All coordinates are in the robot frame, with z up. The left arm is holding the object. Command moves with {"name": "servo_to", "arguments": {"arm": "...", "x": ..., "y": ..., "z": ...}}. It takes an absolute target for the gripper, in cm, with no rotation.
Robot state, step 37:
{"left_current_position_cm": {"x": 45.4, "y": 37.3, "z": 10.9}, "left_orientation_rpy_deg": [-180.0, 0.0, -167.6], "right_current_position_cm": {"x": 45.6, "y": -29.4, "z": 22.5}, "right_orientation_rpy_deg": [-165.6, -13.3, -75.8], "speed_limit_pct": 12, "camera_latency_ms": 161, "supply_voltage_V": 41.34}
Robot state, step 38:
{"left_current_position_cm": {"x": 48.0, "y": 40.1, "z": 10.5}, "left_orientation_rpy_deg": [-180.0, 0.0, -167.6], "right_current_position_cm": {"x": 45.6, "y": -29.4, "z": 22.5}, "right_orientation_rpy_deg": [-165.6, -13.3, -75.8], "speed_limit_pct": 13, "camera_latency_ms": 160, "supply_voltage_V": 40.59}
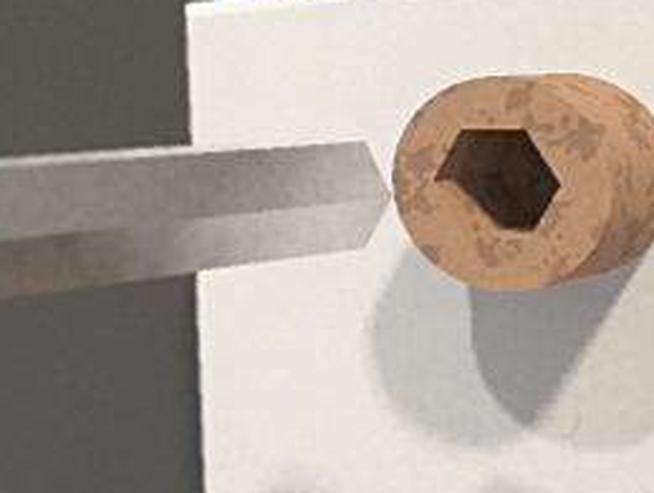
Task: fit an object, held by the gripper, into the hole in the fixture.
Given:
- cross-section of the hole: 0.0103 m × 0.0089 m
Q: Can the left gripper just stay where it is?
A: {"name": "servo_to", "arguments": {"arm": "left", "x": 48.0, "y": 40.1, "z": 10.5}}
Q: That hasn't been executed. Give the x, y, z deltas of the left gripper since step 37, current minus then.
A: {"x": 2.6, "y": 2.8, "z": -0.4}
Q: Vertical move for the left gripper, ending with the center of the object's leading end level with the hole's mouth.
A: {"name": "servo_to", "arguments": {"arm": "left", "x": 48.0, "y": 40.1, "z": 9.3}}
